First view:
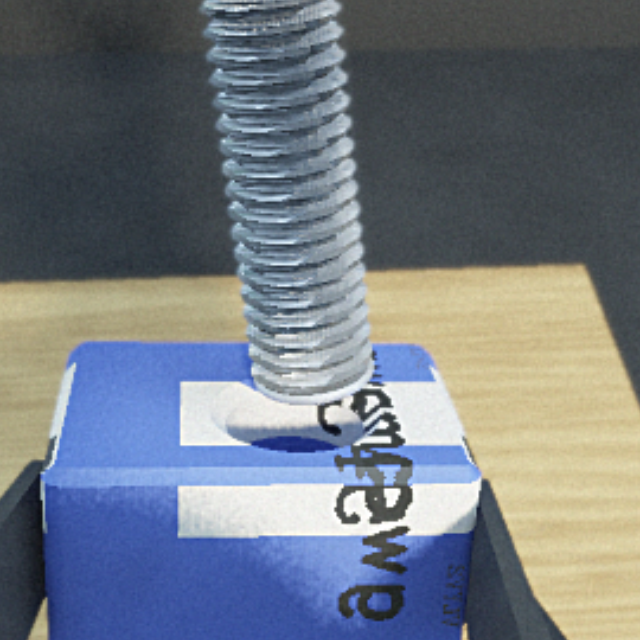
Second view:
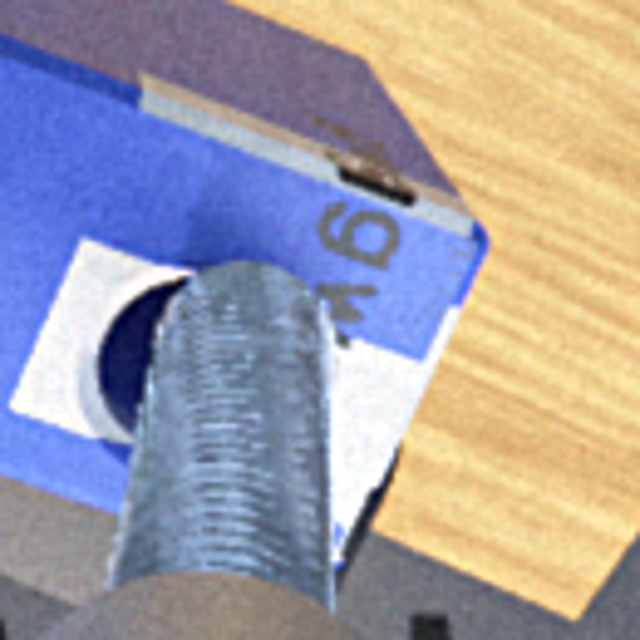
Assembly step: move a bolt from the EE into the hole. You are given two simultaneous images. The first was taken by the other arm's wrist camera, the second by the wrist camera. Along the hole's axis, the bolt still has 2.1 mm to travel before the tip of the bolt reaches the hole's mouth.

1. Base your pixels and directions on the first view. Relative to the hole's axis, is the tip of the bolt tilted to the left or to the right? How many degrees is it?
right, 9°

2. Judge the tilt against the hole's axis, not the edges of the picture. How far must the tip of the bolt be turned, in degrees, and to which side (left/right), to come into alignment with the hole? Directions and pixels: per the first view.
9 degrees, left

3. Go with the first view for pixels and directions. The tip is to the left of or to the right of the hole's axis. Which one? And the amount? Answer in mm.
right, 2 mm

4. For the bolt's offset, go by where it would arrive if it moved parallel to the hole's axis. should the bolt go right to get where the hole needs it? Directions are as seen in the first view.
no

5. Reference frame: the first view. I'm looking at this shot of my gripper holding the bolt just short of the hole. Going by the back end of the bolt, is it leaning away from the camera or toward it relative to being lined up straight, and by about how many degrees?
Toward the camera, 3°

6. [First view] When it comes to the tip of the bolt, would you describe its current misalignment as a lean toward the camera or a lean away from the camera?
Away

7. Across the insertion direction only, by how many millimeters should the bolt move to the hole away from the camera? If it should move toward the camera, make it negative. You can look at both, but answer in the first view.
-5 mm

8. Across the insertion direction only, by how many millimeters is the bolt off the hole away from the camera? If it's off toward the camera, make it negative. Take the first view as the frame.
+5 mm

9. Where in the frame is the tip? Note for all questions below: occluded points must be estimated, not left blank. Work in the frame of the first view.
x=314, y=377

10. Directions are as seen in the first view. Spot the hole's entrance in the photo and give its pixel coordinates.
x=295, y=410

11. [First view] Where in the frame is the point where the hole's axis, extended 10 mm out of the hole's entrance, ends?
x=299, y=337

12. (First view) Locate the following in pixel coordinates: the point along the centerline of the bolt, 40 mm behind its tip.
x=277, y=70

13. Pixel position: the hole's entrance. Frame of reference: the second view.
x=194, y=373

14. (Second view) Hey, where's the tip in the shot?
x=246, y=340

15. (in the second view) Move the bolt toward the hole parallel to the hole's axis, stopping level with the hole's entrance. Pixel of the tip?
x=243, y=332

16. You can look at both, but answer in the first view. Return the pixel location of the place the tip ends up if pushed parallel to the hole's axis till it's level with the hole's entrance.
x=313, y=392

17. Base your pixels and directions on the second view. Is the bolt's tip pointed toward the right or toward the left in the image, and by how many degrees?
Toward the right, 8°

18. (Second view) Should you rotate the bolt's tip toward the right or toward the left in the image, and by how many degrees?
Toward the left, 8°
